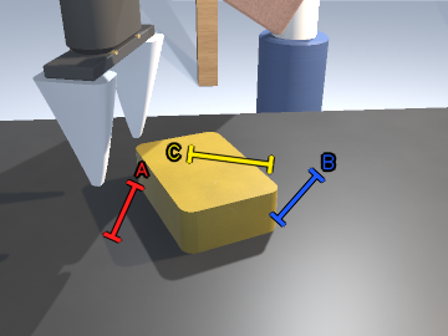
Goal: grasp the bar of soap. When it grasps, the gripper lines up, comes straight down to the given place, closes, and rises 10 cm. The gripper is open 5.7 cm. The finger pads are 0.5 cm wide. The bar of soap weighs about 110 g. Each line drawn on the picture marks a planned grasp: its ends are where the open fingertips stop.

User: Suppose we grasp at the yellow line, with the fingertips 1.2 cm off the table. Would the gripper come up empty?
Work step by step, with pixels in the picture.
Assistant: Open fingertips: (190, 154) and (270, 164)
Way in: a finger hits the bar of soap at (187, 136).
Answer: Yes
